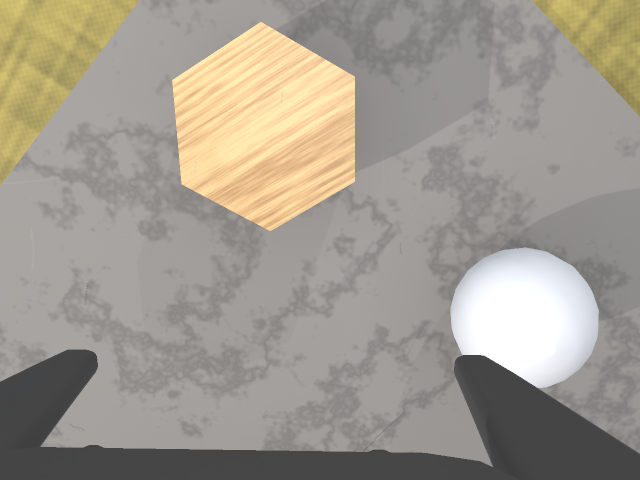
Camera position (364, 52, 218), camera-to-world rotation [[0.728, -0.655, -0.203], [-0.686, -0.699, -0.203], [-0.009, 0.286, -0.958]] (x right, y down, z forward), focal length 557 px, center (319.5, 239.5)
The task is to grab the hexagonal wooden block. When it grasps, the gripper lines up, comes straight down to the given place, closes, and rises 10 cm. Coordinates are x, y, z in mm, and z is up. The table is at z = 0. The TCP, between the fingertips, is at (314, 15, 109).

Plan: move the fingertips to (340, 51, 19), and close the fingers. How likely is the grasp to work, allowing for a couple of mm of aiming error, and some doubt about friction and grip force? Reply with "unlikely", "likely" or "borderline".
likely

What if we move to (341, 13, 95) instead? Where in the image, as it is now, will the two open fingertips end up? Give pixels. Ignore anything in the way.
(200, 269) and (533, 273)

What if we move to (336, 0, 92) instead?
(228, 313) and (545, 318)

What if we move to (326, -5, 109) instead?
(197, 387) and (549, 392)

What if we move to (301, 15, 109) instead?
(59, 397) and (408, 402)

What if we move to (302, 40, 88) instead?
(22, 283) and (334, 287)

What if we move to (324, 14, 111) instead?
(123, 340) and (491, 345)

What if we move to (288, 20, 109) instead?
(4, 415) and (349, 420)
